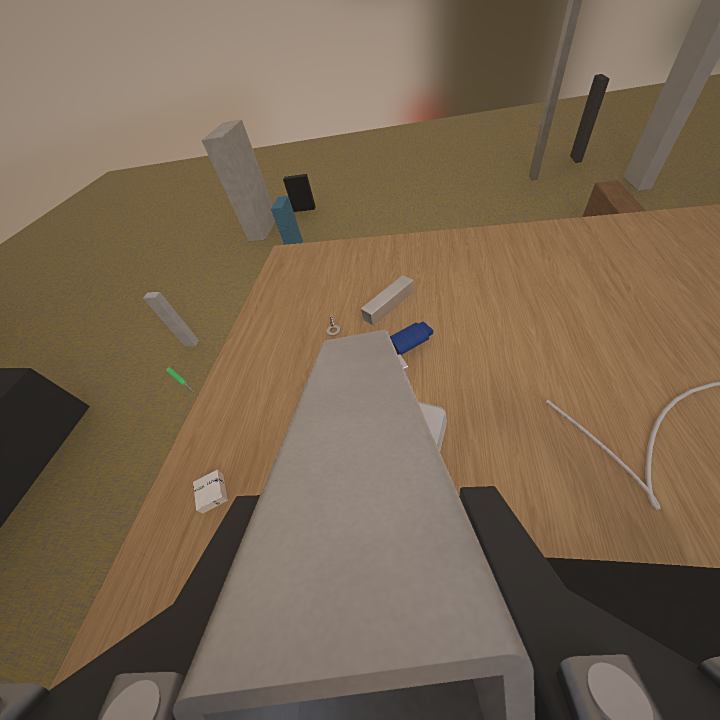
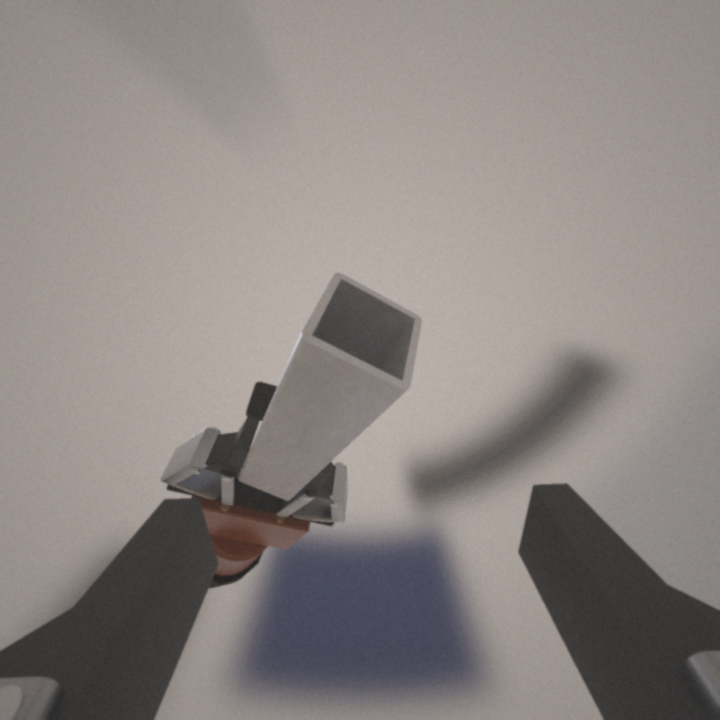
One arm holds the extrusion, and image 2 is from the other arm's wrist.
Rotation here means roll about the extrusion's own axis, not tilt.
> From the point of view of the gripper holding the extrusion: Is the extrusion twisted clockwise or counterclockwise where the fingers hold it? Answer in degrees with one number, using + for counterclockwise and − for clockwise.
8
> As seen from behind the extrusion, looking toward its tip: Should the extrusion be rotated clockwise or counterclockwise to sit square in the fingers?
clockwise
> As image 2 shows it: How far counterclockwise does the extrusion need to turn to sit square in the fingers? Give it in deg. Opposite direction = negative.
8
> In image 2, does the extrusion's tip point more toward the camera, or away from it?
toward
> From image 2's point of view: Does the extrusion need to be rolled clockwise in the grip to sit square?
no
